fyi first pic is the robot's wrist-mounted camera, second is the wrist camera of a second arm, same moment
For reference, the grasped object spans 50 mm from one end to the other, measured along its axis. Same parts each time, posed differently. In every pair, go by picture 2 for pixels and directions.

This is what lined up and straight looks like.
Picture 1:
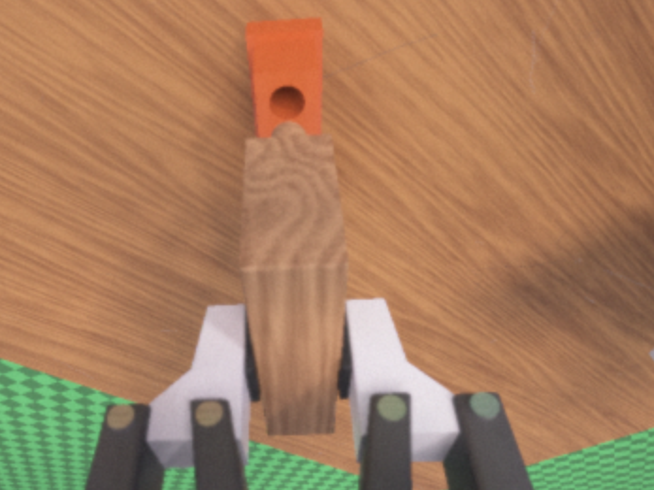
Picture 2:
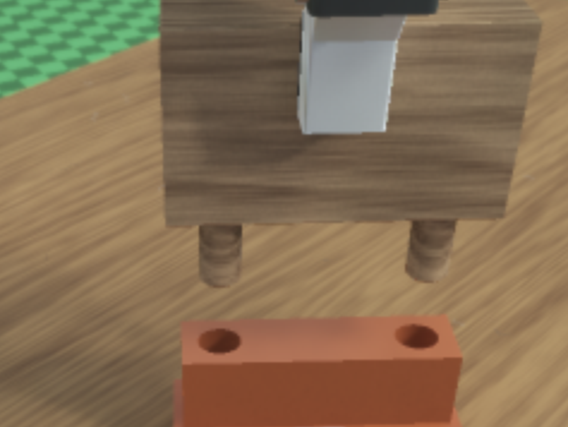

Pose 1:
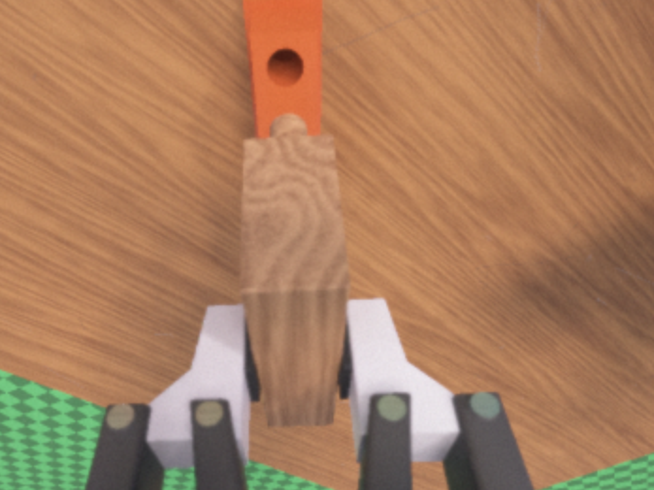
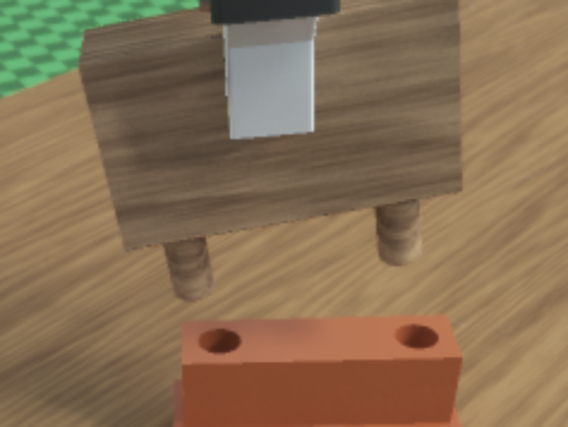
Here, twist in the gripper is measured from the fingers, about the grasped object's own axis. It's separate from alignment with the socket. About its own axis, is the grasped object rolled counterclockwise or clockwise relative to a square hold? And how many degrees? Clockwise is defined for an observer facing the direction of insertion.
0°

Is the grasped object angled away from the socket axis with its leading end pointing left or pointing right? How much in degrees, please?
Right, 10°

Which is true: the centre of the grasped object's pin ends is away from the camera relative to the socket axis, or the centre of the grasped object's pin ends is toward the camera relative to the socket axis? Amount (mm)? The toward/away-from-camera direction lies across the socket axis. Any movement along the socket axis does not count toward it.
Toward, 0.8 mm

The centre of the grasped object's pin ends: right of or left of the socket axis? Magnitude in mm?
Left, 5.1 mm
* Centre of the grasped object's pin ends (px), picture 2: (296, 274)
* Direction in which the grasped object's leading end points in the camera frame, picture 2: [0.18, 0.75, 0.63]

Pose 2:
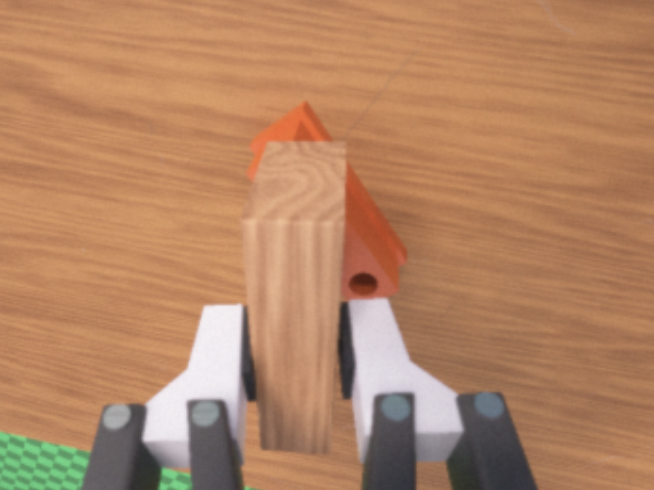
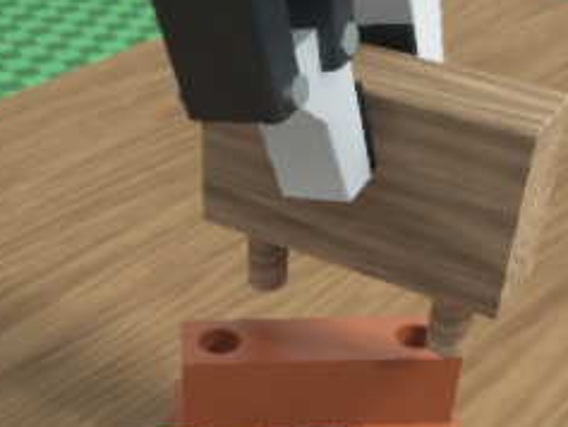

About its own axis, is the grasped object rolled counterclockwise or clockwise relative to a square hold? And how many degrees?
Clockwise, 1°

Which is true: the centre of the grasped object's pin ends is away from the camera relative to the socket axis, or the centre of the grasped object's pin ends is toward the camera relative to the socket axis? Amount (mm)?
Away, 1.6 mm

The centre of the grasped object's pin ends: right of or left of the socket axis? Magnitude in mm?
Right, 6.5 mm
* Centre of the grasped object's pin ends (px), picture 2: (353, 313)
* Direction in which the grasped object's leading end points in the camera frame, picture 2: [0.03, 0.72, 0.70]

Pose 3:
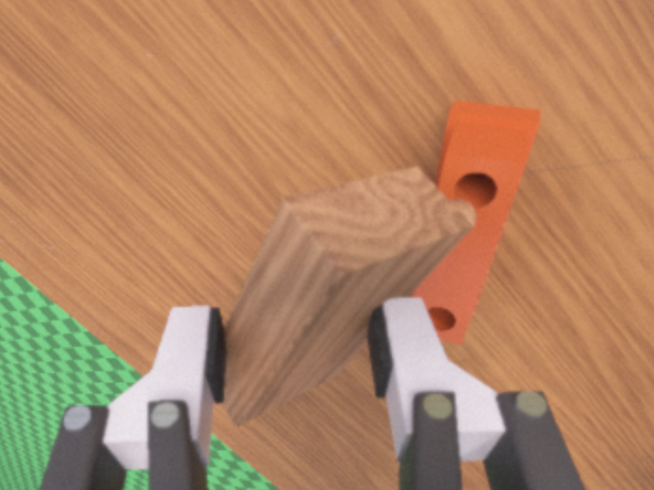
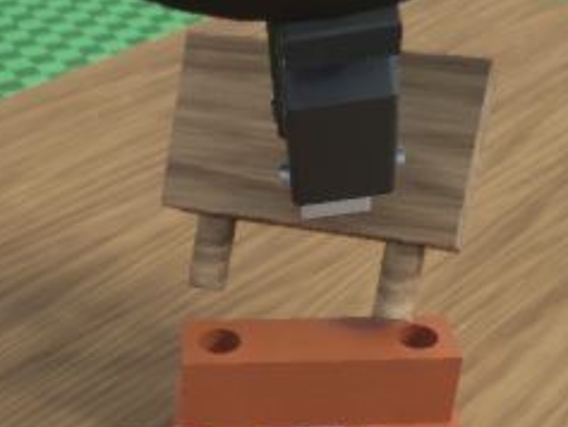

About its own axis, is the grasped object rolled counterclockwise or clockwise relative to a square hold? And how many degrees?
Clockwise, 36°

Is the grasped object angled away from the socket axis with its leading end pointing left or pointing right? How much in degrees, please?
Left, 6°

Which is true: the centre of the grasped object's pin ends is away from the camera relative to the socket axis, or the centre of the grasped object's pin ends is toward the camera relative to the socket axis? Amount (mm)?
Away, 8.5 mm

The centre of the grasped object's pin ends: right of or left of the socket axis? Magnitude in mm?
Left, 4.9 mm
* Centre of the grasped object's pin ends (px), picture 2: (295, 304)
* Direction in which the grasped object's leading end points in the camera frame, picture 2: [-0.16, 0.97, 0.17]
